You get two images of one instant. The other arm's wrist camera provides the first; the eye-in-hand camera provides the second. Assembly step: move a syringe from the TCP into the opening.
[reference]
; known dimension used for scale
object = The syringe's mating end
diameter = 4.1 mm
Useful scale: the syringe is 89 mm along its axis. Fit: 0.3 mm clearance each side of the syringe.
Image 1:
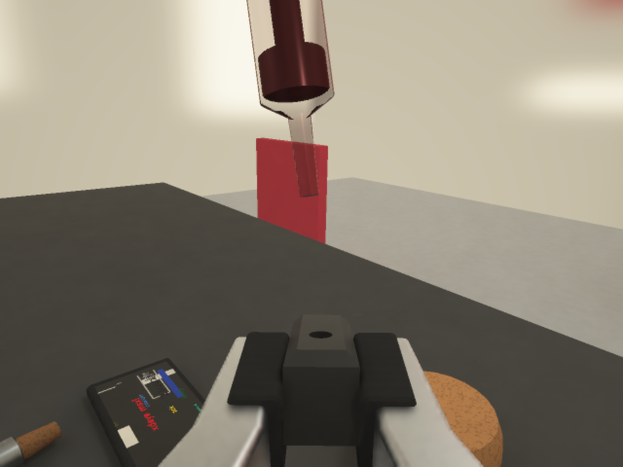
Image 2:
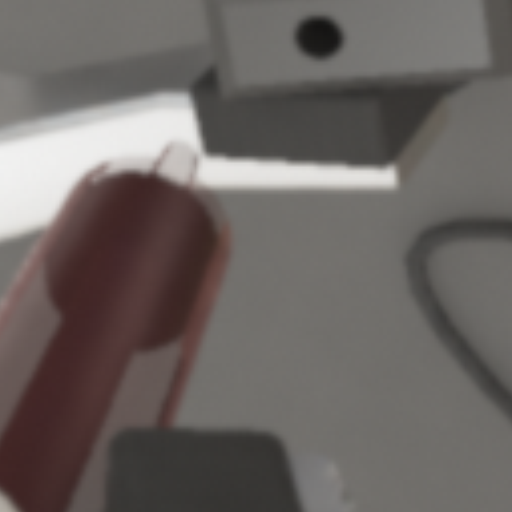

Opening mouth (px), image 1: (320, 334)
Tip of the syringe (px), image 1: (309, 195)
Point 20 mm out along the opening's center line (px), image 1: (320, 232)
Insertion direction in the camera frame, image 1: [0.00, 1.00, 0.07]
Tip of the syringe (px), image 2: (180, 158)
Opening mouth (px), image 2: (318, 37)
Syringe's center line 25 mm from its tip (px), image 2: (122, 282)
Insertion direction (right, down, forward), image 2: [0.34, -0.42, 0.84]
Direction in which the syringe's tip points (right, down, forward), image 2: [0.30, -0.30, 0.91]
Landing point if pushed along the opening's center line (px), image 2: (237, 26)
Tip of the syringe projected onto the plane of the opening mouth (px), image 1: (309, 347)

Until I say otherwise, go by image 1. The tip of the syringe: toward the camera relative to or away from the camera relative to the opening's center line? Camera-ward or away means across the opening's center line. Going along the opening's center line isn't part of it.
Toward

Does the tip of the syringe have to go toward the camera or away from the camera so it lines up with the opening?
Away

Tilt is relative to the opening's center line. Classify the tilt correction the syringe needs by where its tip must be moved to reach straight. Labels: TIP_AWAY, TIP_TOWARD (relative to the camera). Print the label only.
TIP_AWAY

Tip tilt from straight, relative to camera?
4° toward the camera.

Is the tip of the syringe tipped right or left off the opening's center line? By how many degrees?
Right, 7°

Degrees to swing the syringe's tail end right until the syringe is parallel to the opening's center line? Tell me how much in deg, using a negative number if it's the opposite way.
7
